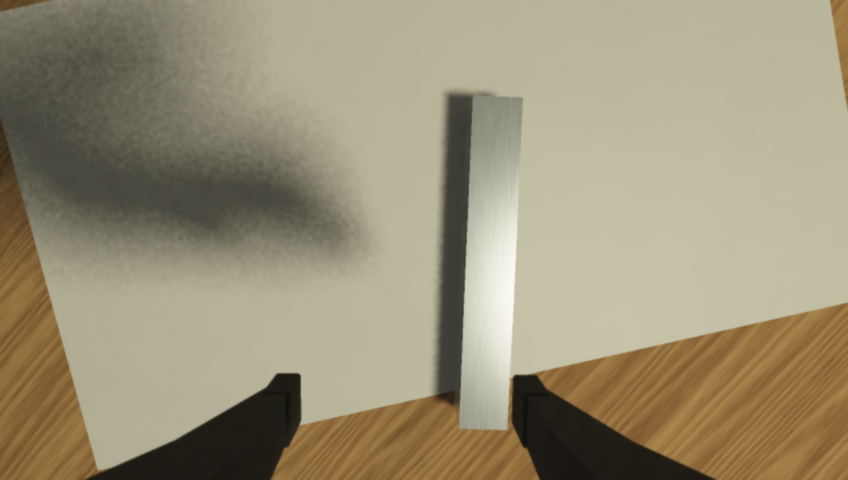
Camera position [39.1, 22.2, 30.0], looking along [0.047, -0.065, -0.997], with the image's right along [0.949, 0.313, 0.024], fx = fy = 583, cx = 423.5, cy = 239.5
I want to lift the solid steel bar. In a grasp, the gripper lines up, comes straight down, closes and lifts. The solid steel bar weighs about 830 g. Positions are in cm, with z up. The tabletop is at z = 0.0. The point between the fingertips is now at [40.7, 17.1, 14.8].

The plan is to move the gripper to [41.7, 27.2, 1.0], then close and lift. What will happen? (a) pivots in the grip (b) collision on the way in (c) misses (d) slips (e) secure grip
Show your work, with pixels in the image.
Open fingertips: [433, 113] and [547, 115]
Their height above the table: 1.0 cm
Way in: clear.
The fingers overlap it by 1.9 cm from their tips.
Width at the pads: 2.2 cm
Once gripped, the pads press on it head-on.
Weight: about 830 g
Center of mass: [486, 262], 7.3 cm horizontally from the middle of where it's gripped
That's more twist than the pads can resist.
Answer: a

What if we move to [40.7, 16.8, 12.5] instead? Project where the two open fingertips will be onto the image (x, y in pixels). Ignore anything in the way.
[313, 379] and [495, 381]

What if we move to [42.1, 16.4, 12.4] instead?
[352, 405] and [533, 406]

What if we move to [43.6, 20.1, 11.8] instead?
[435, 304] and [611, 305]

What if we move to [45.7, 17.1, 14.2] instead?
[475, 442] and [673, 443]

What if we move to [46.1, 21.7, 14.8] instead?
[546, 297] and [755, 299]

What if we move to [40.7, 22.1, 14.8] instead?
[359, 217] and [573, 220]
